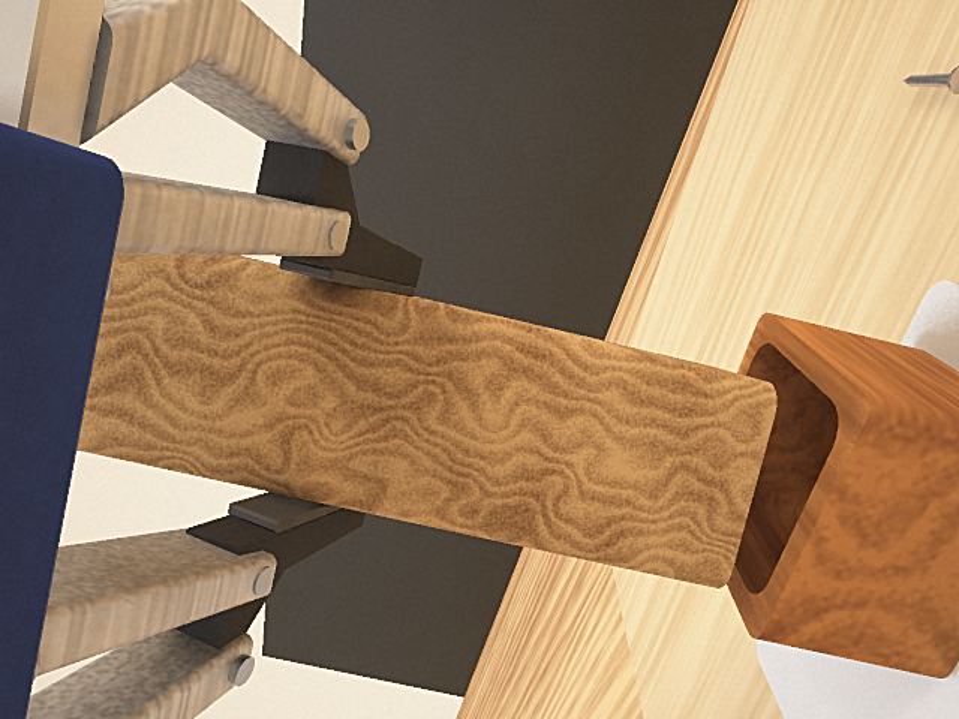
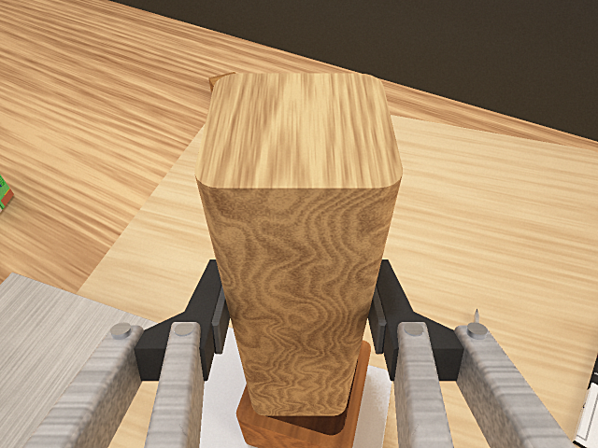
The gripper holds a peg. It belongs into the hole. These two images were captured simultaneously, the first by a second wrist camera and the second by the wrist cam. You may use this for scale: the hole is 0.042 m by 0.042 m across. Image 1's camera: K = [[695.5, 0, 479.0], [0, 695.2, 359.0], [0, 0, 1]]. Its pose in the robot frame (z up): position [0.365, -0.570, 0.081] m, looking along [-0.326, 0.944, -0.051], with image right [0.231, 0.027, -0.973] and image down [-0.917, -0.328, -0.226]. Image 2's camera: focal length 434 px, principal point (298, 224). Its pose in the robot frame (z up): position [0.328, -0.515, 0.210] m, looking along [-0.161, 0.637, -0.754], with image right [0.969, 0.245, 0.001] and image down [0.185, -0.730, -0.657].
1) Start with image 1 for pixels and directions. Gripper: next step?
Roll the peg 16 degrees clockwise, as seen from its tail end. Shift the peg 3 mm toward the top of the picture and 2 mm to the near side. Then guide it straight in.
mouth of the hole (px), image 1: (759, 460)
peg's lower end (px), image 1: (712, 466)
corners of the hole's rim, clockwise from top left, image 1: (762, 335), (847, 415), (755, 608), (698, 491)
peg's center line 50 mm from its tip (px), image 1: (480, 413)
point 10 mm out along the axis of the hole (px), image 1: (713, 449)
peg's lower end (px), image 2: (299, 368)
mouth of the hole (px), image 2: (306, 378)
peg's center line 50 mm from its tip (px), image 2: (299, 312)
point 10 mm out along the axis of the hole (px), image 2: (307, 369)
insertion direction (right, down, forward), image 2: [0.00, 0.66, 0.75]
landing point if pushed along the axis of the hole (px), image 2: (299, 376)
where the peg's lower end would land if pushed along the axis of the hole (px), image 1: (752, 475)
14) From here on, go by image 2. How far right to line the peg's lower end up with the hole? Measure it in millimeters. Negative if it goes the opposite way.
4
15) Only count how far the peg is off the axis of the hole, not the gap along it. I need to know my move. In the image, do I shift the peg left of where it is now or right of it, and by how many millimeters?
Right of it, 4 mm
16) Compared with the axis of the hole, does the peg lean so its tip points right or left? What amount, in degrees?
0 degrees
